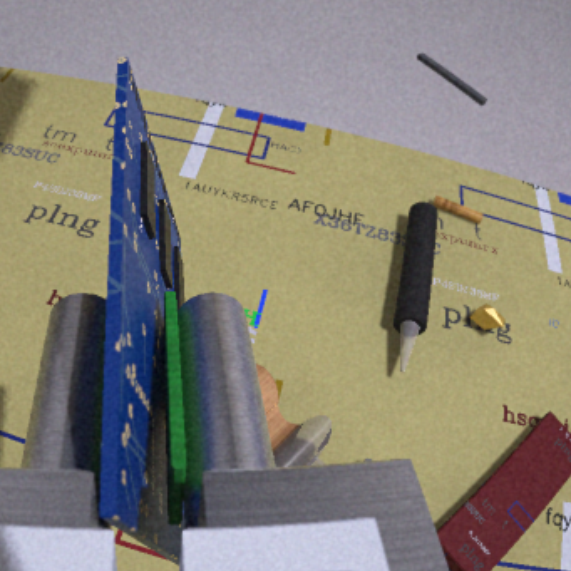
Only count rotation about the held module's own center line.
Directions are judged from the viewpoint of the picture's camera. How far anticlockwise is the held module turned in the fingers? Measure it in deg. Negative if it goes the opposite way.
12
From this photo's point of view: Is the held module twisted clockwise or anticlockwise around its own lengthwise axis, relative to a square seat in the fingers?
anticlockwise
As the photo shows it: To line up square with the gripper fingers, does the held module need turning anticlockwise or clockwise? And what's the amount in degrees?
12 deg clockwise
